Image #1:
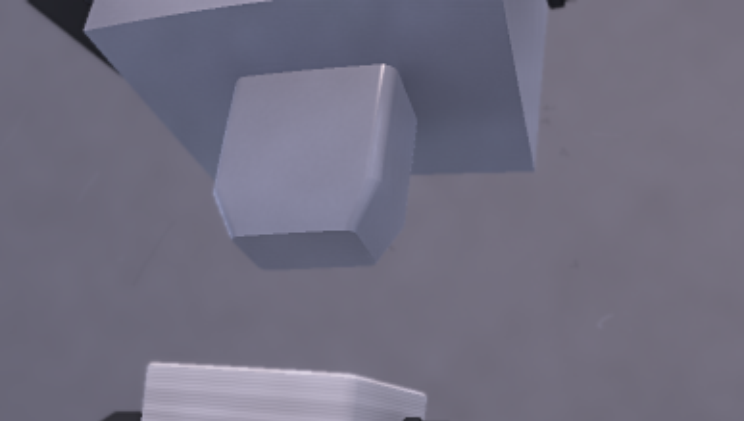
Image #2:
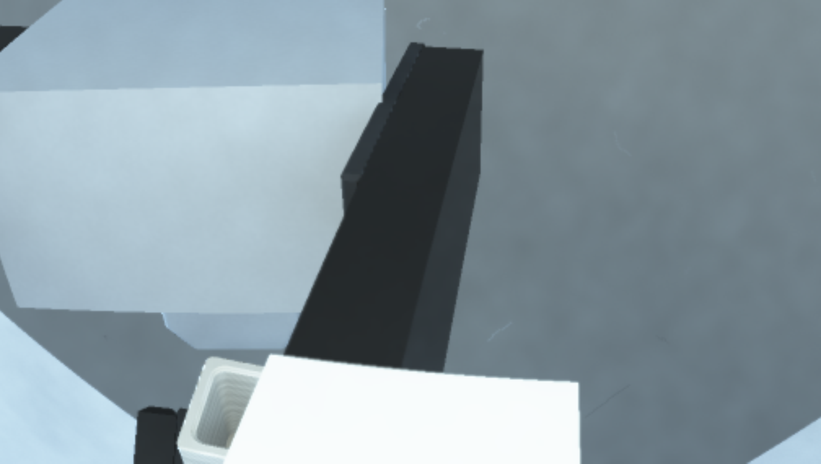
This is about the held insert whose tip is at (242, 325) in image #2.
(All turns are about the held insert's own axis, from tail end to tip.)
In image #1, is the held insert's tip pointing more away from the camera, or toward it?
Toward
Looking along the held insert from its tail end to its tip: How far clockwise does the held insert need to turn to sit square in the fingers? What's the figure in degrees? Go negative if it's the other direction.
12
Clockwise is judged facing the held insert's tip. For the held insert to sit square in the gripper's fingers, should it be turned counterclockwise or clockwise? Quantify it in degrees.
12° counterclockwise
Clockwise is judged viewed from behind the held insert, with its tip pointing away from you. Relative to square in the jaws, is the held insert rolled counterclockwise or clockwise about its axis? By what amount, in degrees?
12° counterclockwise
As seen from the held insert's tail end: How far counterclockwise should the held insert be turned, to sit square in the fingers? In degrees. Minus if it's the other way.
-12
